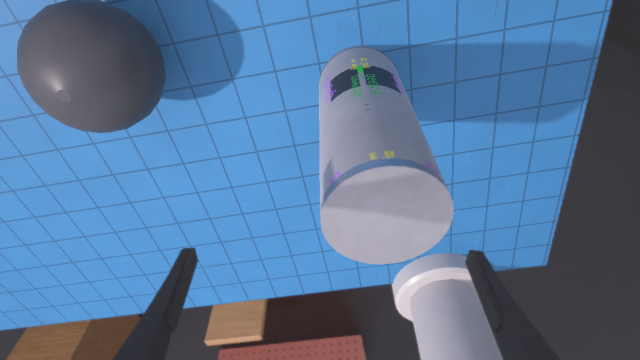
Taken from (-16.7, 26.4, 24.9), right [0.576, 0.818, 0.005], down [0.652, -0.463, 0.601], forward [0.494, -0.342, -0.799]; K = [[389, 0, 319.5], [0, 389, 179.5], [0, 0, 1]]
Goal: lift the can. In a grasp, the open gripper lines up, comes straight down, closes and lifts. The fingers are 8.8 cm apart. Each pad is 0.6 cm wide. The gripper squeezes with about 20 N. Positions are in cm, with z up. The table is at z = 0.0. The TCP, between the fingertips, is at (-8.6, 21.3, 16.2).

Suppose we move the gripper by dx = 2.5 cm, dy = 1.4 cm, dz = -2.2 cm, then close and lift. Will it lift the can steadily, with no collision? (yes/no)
no
